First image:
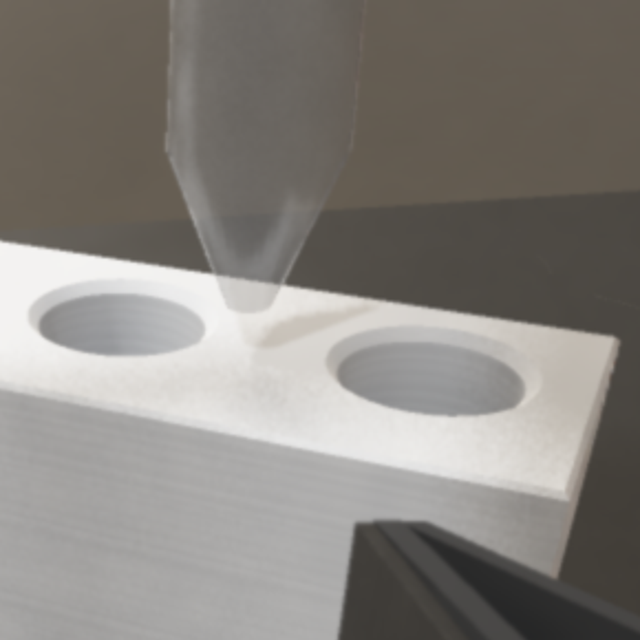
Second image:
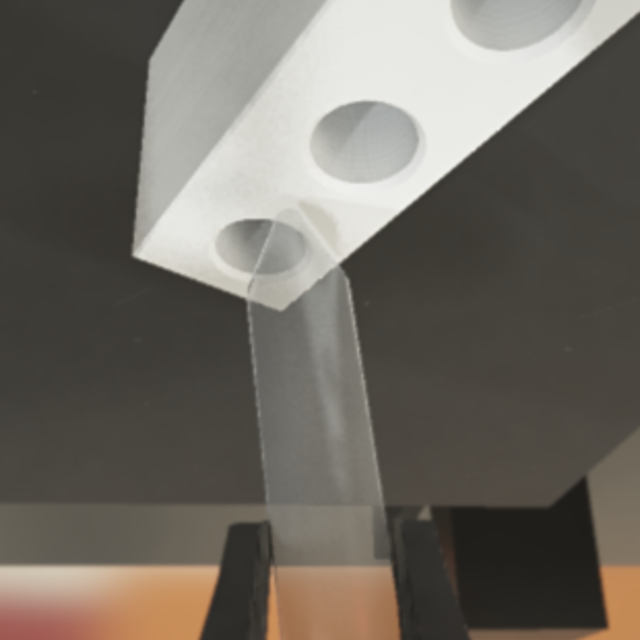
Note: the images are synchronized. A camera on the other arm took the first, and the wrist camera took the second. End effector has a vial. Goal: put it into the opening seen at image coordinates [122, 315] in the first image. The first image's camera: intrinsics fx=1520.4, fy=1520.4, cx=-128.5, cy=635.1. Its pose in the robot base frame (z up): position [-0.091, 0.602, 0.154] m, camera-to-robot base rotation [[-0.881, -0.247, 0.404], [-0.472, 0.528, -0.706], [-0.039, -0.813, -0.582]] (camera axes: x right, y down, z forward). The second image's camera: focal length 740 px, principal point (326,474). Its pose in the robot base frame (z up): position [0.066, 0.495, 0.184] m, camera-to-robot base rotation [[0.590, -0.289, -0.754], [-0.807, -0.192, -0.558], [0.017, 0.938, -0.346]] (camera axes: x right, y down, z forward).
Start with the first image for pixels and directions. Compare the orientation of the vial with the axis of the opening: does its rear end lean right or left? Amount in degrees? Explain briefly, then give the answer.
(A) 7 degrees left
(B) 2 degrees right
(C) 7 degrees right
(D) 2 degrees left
Tip at (248,306)
30 mm back along its center line: (264,56)
If it were straight, that would be at (275,62)
The difference has a component of 11.3 px left
At about 8.84 px/mm, that's 11.3 / 8.84 = 1.3 mm
Its rear end leans asin(1.3 / 30) = 2° that way, so its tip points right
Final answer: D
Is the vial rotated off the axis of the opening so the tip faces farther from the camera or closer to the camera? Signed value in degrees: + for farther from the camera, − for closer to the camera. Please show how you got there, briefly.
If it were straight, the vial would be seen about 67° from end-on
It's seen about 72° from end-on
Its rear end leans 72 - 67 = 5° farther from the camera, so its tip points closer to the camera
Final answer: -5
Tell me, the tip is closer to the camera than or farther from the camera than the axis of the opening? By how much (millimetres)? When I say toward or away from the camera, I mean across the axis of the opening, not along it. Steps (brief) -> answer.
The first image: tip at (248,306), opening at (122,315)
The second image: tip at (288,217), opening at (364,151)
Let g be the gap along the axis, d the offset away from the first image's camera, and s the offset to the right in the first image
s ≈ 16.2 mm
In the first image it looks 1.6 mm out along the axis: 0.92 g + 0.4 d - 0.02 s = 1.6
In the second image it looks -17.3 mm across the axis (right is positive): 0.91 d - 0.41 s = -17.3
Solving: g = 7.2 mm, d = -11.7 mm
Final answer: closer, 11.7 mm
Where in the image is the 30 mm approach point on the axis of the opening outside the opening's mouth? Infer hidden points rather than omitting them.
(135,93)
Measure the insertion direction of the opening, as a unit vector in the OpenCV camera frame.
[0.04, 0.81, 0.58]
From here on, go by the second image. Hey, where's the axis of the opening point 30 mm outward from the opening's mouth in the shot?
(369,271)
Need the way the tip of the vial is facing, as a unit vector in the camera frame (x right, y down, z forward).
[-0.12, -0.93, 0.35]
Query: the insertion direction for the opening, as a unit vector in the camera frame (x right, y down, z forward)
[-0.02, -0.94, 0.35]
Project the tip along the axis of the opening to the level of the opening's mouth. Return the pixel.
(288,190)
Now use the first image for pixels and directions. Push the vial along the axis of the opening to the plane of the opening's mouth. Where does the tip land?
(242,358)
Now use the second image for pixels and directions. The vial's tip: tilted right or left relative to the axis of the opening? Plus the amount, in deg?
left, 6 degrees
